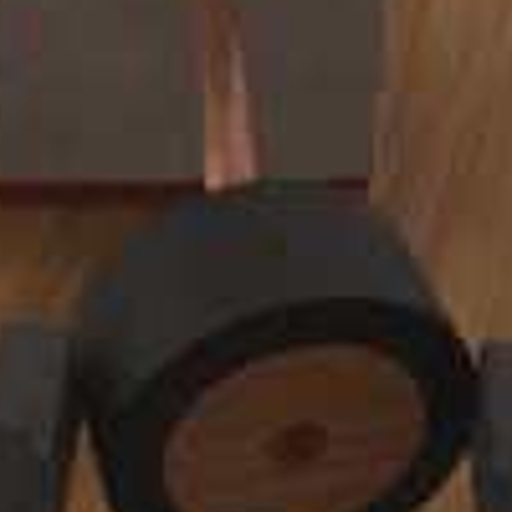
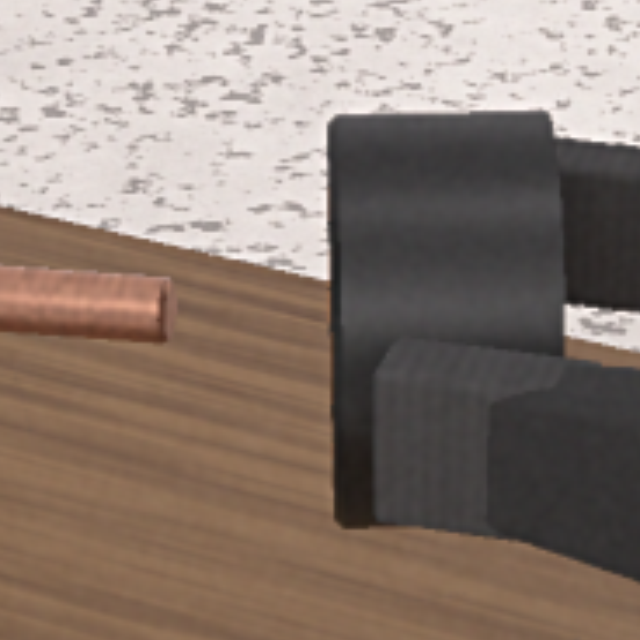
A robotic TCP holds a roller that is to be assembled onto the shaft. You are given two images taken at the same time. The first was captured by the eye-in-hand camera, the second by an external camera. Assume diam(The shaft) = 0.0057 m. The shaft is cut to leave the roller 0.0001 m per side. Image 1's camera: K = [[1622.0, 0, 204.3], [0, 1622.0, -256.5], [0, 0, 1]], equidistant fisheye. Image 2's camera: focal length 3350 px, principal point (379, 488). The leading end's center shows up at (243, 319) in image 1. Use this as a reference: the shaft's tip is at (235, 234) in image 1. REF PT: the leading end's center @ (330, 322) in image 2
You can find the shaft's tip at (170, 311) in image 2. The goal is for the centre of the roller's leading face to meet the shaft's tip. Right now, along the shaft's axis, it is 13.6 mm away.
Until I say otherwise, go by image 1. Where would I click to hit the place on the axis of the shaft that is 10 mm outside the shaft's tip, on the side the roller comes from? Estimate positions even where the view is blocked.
(241, 296)
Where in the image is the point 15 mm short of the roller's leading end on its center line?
(286, 422)
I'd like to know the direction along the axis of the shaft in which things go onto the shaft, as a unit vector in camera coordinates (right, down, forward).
[-0.04, -0.35, 0.94]
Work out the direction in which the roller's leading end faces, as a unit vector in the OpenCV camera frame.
[-0.24, -0.34, 0.91]
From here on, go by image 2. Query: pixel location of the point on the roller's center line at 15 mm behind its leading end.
(509, 318)
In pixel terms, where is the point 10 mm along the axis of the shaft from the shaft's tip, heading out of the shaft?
(287, 319)
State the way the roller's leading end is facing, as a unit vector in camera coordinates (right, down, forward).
[-1.00, 0.02, -0.02]
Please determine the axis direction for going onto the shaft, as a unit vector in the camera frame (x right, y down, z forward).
[-0.99, -0.08, 0.15]
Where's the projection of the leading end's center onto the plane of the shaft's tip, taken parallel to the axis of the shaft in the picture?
(170, 310)
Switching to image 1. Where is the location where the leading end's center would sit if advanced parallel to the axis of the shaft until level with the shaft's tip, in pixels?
(235, 234)
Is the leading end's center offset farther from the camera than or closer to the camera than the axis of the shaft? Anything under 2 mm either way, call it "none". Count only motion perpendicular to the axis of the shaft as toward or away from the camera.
none
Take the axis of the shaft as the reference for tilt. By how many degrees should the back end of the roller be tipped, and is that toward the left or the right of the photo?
11°, toward the left.
